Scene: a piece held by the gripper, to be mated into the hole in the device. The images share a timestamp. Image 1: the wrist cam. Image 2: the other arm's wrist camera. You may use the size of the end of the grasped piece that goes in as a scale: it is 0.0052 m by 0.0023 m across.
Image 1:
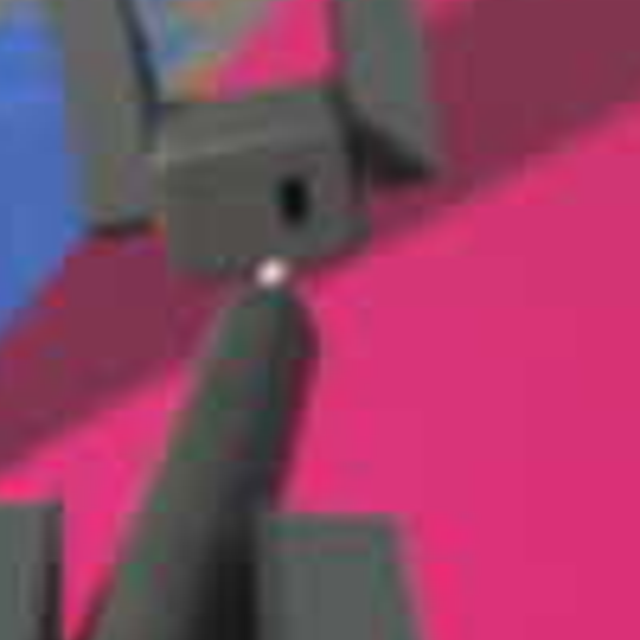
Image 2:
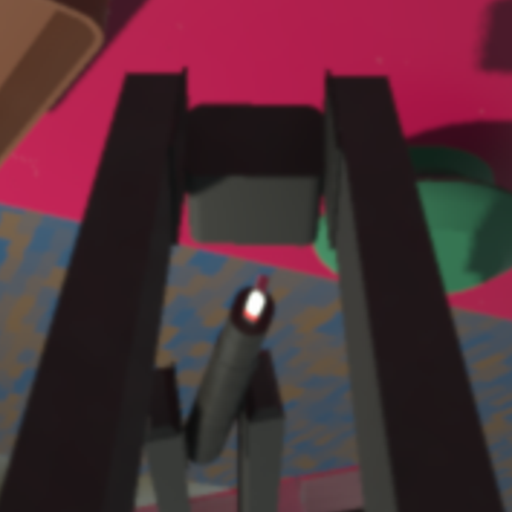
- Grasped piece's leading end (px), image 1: (285, 286)
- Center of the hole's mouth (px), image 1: (293, 202)
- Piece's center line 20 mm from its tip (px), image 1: (247, 399)
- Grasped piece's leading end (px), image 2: (262, 283)
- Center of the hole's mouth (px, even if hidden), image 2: (276, 211)
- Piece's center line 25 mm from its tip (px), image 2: (235, 354)
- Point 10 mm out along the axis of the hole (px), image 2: (274, 249)
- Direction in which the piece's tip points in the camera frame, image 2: [0.17, -0.69, -0.70]
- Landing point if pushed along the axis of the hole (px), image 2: (265, 211)
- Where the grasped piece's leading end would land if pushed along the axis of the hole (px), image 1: (275, 204)

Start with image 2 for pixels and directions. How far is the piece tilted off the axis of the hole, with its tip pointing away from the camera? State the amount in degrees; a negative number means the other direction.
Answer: 0.0

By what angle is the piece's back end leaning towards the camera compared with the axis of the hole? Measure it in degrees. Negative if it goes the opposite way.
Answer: 0.0

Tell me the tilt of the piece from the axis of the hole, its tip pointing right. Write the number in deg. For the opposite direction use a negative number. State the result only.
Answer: 10.5

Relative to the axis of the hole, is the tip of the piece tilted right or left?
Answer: Right

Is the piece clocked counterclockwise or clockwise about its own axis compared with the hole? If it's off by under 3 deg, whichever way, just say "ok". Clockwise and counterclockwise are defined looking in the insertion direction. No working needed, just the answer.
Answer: Counterclockwise
